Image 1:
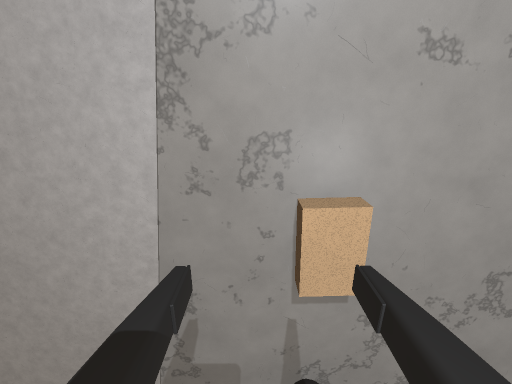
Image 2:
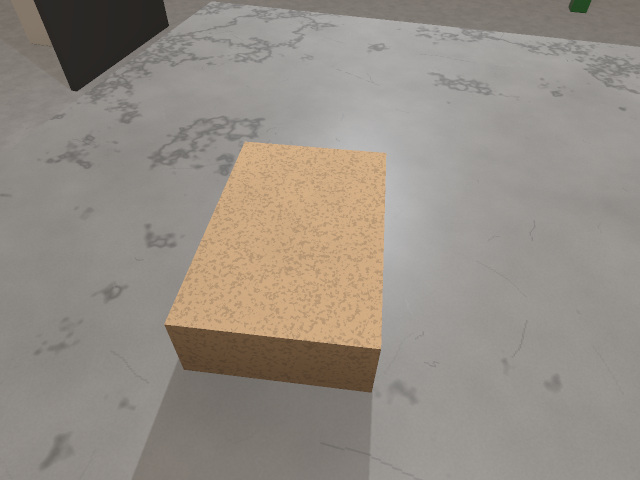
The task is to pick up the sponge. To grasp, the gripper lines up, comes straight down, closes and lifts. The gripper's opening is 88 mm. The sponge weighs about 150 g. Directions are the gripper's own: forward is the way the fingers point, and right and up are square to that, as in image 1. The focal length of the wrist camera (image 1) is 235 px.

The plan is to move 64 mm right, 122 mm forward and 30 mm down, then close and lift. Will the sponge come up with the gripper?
Yes.

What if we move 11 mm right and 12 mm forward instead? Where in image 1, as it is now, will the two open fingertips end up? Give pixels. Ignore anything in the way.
(215, 264) and (363, 264)

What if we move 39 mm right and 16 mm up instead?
(263, 251) and (430, 251)

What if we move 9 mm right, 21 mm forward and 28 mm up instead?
(212, 214) and (360, 214)

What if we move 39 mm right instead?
(264, 277) and (425, 276)
